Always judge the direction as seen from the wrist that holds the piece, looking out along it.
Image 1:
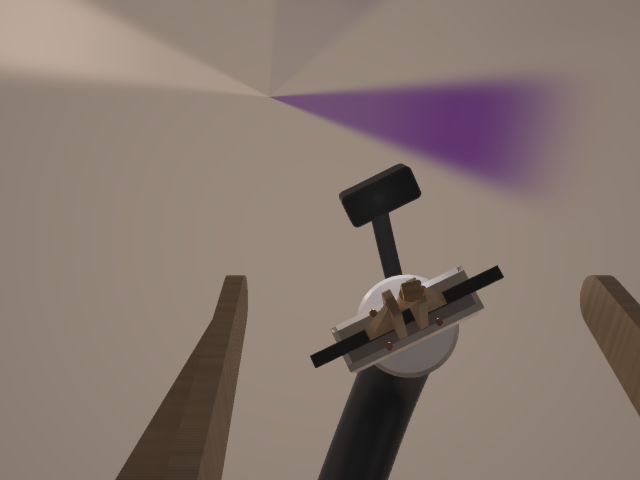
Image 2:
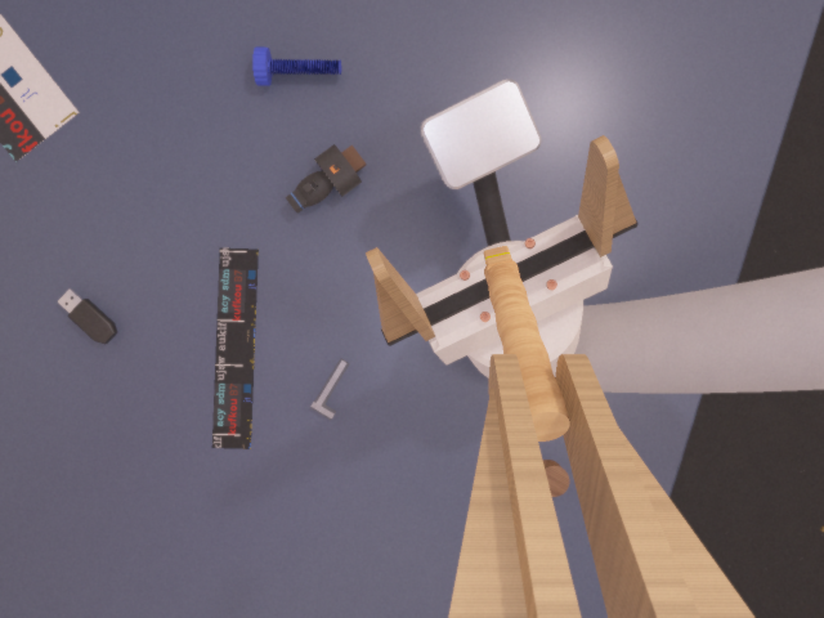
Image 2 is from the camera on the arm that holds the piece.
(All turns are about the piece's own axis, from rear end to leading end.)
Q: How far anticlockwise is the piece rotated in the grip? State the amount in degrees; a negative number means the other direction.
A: 14
